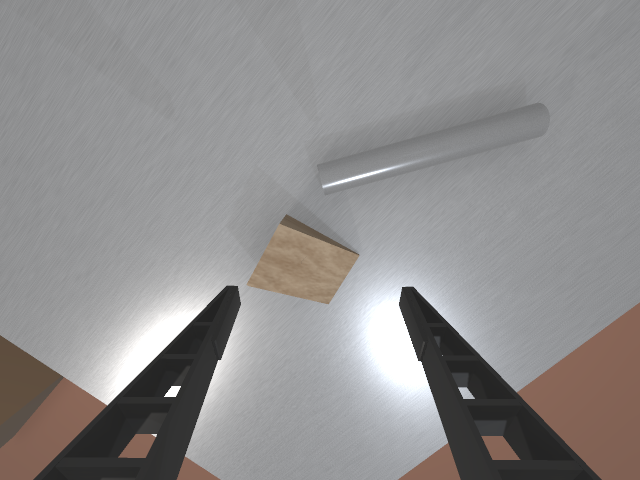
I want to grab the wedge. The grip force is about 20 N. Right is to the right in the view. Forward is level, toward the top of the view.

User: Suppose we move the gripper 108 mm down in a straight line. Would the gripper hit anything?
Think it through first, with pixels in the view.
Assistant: Path of the gripper's tip: (319, 295) to (320, 240)
Height above the table: 98 mm to -10 mm
After 57 mm, a finger hits the wedge at (259, 265).
Answer: Yes
